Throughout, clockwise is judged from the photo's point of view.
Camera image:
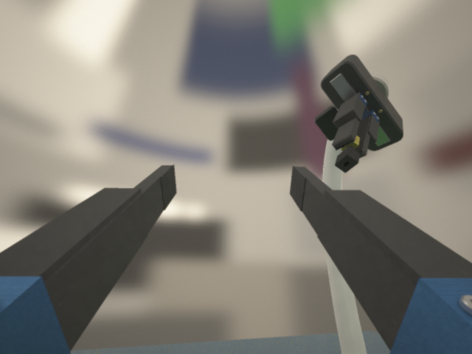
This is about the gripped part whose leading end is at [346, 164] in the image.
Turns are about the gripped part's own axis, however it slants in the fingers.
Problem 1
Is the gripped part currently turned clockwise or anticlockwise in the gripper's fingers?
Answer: Anticlockwise
